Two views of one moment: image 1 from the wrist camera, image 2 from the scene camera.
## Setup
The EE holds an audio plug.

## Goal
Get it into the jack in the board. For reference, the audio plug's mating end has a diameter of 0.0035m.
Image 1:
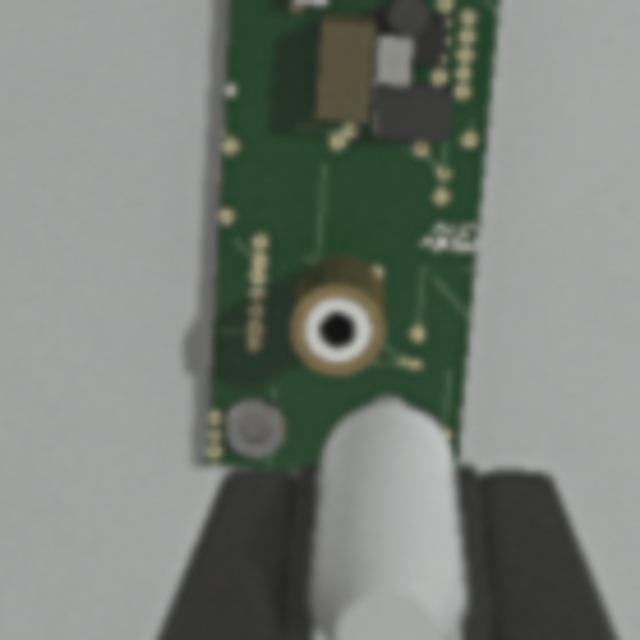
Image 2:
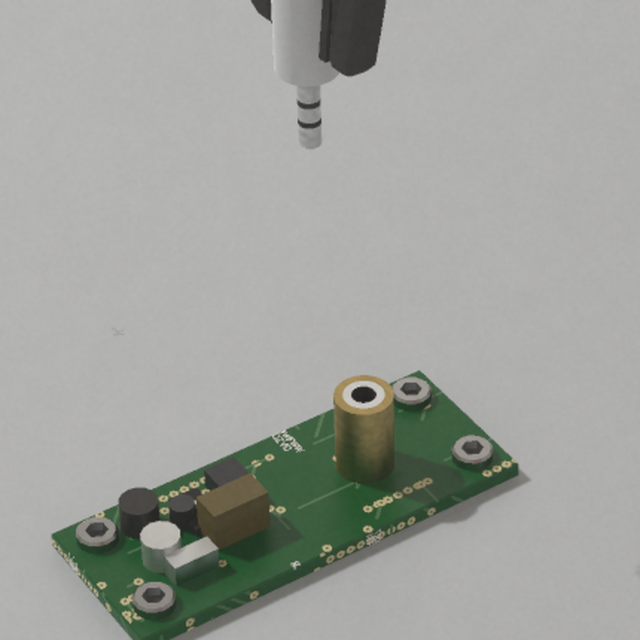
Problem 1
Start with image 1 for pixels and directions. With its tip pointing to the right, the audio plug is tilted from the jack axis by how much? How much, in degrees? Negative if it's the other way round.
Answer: 0.0
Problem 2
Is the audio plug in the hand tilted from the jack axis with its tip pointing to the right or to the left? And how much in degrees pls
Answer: 0.0 degrees
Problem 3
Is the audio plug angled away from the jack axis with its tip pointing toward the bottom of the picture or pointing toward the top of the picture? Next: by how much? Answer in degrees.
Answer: 0.0 degrees
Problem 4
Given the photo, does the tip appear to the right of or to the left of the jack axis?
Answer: Right
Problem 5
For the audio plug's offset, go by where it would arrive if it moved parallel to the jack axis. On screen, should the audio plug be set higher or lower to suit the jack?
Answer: lower
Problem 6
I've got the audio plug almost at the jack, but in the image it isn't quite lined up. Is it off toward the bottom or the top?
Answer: top
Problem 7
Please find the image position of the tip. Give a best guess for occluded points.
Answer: (387, 414)
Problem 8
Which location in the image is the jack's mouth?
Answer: (337, 330)
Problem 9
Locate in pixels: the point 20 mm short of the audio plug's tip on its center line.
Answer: (387, 491)
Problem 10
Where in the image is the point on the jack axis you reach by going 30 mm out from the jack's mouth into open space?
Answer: (330, 410)
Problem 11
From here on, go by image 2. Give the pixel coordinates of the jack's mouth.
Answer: (363, 394)
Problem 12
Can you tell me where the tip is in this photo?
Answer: (310, 145)
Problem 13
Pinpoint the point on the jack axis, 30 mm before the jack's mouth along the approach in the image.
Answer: (360, 247)
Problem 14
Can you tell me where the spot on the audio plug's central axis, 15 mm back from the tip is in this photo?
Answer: (307, 61)
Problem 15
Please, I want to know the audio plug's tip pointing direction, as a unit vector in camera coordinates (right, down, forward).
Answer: [0.01, 0.75, 0.67]
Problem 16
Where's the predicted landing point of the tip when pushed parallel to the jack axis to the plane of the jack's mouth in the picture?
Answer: (318, 391)
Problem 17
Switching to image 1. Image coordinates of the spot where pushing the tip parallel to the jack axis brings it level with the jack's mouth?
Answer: (387, 282)
